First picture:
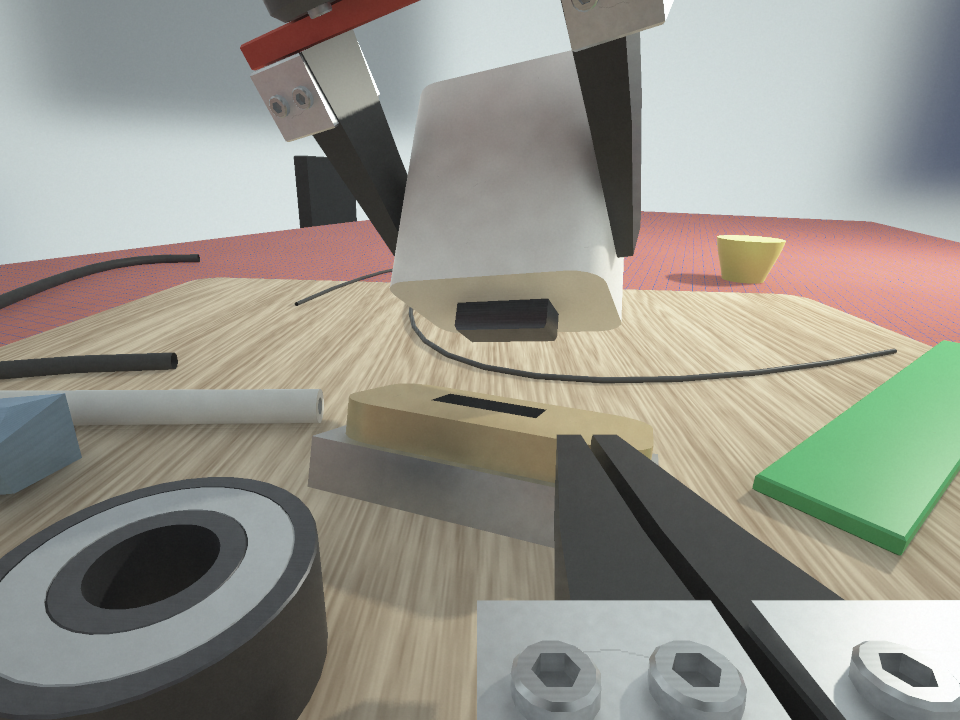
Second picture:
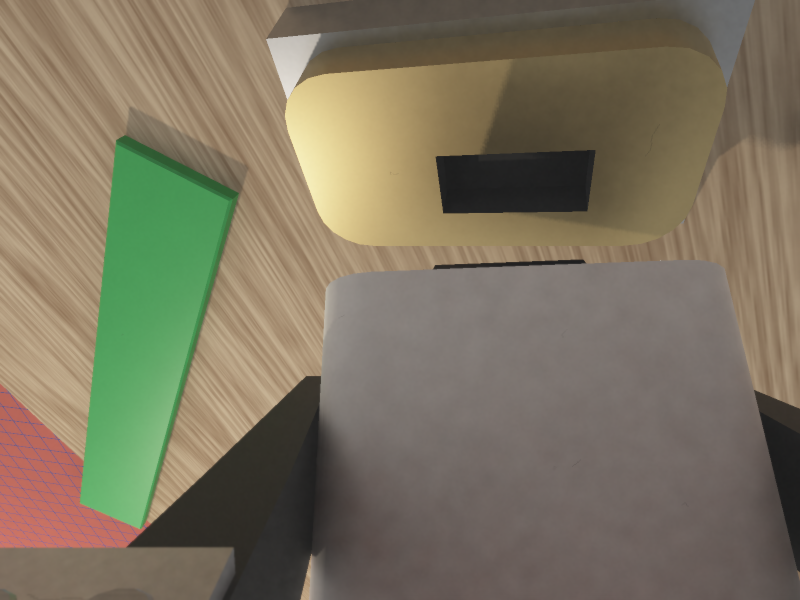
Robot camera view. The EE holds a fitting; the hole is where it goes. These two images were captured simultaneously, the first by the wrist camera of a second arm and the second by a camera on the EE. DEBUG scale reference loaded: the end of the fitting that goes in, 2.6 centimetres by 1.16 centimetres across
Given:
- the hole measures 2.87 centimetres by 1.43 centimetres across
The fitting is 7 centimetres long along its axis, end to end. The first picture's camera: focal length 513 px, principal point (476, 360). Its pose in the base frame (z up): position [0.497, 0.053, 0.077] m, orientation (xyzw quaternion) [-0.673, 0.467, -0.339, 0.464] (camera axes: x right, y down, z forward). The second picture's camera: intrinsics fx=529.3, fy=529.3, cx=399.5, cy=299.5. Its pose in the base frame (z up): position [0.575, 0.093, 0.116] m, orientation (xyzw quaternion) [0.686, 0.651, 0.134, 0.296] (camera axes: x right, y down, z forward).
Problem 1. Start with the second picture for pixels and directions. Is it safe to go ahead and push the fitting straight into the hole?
No. Tilt the fitting's rear end 7 degrees left and 19 degrees to the near side, pivoting on its tip. Turn it 6 degrees counterclockwise, as seen from its rear end. Move the fitting 5.3 mm to the near side. Then guide it straight in.
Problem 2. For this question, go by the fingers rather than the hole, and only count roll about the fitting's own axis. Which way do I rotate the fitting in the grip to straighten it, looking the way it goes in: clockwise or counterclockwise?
clockwise
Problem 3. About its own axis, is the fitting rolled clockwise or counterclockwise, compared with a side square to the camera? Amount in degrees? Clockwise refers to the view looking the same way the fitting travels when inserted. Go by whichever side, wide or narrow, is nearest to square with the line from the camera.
Clockwise, 7 degrees
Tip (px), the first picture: (505, 335)
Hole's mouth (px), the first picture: (489, 405)
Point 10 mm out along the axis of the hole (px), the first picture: (493, 368)
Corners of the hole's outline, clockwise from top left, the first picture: (430, 400), (450, 393), (546, 409), (536, 418)
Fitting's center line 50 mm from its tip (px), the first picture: (520, 176)
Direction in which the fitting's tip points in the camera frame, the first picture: [-0.11, 0.96, -0.25]
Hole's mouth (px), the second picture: (512, 184)
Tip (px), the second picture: (505, 275)
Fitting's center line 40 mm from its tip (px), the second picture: (523, 516)
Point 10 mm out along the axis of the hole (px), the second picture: (511, 219)
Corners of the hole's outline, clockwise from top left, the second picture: (435, 156), (595, 149), (587, 211), (443, 213)
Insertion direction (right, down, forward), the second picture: [0.17, -0.77, 0.61]
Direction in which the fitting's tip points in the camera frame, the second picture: [0.00, -0.93, 0.36]
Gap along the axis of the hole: 18.8 mm
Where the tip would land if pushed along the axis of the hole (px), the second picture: (509, 205)
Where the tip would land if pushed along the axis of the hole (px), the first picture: (497, 402)
